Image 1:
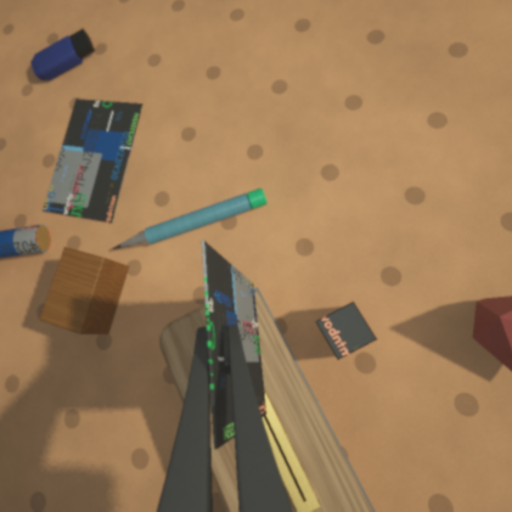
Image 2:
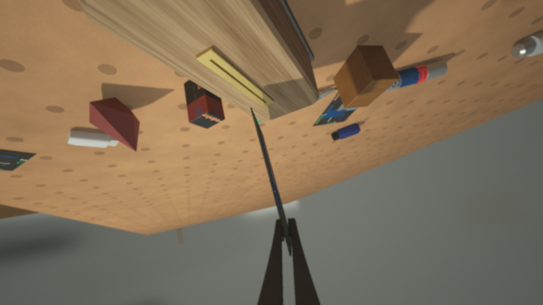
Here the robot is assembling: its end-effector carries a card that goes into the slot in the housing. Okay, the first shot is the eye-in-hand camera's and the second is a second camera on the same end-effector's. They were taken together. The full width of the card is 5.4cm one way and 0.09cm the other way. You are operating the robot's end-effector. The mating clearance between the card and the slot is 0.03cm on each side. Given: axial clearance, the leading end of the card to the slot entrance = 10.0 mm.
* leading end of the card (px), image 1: (259, 345)
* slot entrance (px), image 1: (272, 432)
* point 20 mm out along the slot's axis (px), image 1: (271, 440)
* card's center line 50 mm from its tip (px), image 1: (235, 341)
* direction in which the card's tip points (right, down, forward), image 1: [0.30, 0.34, 0.89]
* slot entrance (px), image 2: (243, 85)
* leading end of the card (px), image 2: (257, 123)
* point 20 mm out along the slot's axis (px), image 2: (247, 116)
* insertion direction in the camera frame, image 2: [-0.16, -0.95, 0.27]
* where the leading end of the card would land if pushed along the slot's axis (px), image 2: (255, 111)
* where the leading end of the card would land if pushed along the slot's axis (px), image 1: (260, 346)
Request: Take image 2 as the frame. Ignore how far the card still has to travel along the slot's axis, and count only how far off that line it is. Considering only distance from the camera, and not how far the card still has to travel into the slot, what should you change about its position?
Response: Move it closer to the camera
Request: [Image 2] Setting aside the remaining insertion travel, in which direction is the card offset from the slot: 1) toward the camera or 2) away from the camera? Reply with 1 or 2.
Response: 2
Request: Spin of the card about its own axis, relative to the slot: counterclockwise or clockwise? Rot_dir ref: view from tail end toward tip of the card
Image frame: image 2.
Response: clockwise
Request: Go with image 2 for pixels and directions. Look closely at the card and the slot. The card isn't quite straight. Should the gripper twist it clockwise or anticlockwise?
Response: anticlockwise
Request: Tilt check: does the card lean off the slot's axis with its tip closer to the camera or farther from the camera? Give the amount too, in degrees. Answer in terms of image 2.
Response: closer, 0.4°
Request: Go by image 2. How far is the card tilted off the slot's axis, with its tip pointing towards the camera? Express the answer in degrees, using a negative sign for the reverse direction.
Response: +0.4
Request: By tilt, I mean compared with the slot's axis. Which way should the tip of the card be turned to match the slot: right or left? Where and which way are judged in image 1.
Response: Left
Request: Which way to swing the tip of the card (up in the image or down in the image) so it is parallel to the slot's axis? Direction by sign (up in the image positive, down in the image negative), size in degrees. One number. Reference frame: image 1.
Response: +0.8
